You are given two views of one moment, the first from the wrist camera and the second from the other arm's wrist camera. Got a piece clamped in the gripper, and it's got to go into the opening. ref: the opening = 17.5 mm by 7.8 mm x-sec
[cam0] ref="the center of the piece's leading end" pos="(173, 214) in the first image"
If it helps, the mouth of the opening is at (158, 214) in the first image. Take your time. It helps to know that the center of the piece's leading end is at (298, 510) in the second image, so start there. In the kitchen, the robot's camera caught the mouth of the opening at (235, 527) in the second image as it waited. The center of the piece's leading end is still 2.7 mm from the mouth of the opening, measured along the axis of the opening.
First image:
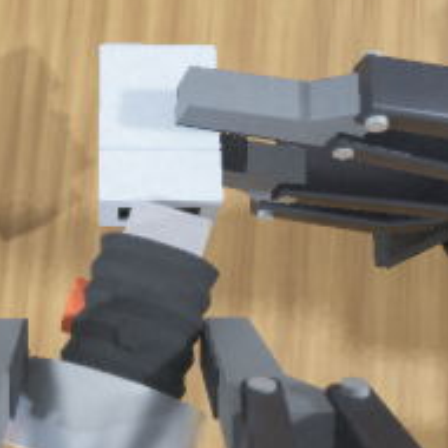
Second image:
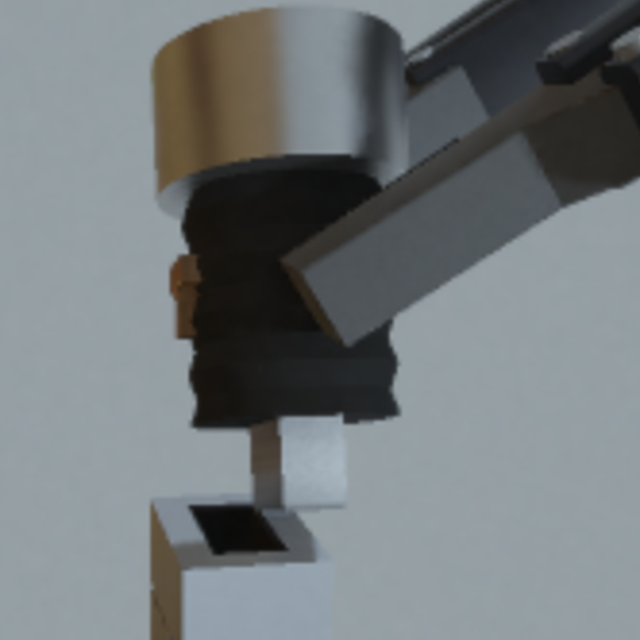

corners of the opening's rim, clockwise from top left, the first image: (120, 208), (198, 208), (195, 219), (120, 219)
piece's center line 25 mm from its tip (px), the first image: (138, 322)
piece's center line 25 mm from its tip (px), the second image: (288, 307)
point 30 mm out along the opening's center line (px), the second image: (238, 285)
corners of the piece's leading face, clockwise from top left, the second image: (255, 511), (310, 509), (345, 508), (285, 511)
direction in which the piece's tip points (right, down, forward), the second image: [0.05, 1.00, -0.06]
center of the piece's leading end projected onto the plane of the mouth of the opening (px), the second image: (297, 531)
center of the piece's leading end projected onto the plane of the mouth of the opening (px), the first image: (172, 203)
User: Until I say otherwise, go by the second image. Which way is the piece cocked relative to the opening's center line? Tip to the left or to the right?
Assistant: right
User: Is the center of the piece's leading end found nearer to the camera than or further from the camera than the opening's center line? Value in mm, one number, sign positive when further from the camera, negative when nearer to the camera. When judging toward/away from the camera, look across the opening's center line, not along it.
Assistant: -1
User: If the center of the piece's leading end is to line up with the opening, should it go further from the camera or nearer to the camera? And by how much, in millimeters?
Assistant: 1 mm further
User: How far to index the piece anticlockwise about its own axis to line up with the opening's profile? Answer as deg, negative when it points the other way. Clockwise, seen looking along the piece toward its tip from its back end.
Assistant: 0.0
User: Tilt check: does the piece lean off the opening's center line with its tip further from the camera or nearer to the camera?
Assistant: nearer
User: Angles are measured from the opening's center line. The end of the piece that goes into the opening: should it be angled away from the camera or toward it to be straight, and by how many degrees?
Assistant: Away from the camera, 17.6°
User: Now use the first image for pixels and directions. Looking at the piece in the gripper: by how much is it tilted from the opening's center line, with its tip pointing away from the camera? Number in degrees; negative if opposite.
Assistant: 1.4
